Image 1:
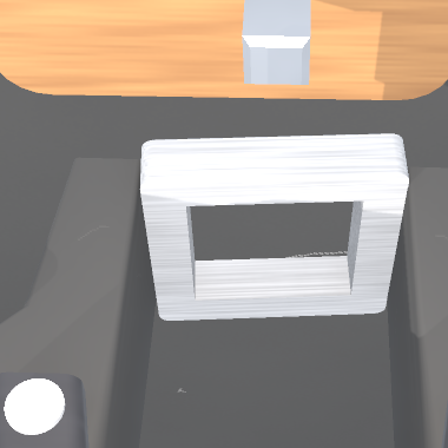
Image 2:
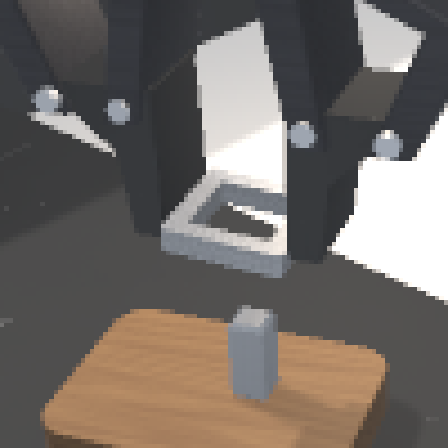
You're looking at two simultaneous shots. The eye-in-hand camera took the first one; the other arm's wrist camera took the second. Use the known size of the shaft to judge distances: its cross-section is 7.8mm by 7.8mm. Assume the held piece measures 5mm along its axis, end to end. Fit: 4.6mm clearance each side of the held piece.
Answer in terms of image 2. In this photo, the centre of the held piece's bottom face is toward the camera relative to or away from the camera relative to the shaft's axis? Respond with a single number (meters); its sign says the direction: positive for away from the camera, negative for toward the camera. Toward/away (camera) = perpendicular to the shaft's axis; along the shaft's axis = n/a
-0.0008
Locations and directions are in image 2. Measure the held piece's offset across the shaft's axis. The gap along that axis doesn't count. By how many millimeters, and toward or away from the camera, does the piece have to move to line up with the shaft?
0.8 mm away from the camera.
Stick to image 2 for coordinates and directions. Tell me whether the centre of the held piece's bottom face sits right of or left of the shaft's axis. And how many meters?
Left, 0.0003 m
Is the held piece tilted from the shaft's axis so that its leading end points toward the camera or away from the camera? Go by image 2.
Away
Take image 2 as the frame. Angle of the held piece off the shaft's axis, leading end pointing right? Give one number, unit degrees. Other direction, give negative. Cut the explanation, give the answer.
-3
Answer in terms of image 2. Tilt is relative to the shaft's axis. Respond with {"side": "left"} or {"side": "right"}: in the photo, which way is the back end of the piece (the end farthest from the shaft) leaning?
{"side": "right"}
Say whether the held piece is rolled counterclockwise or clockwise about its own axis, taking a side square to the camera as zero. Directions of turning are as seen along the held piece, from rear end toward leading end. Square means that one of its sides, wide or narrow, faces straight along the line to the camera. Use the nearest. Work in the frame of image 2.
Clockwise
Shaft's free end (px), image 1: [276, 66]
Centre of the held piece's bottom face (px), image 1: [271, 213]
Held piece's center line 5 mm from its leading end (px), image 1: [274, 252]
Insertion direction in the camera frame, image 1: [0.01, -0.79, 0.61]
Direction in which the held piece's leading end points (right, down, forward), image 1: [-0.06, -0.80, 0.59]
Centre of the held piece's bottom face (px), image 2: [244, 232]
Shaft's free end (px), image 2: [251, 316]
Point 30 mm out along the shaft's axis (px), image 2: [243, 189]
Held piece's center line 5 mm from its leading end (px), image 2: [244, 210]
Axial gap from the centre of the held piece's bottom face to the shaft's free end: 0.0209 m
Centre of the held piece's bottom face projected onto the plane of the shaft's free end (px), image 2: [250, 319]
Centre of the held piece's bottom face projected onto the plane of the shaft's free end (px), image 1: [276, 71]
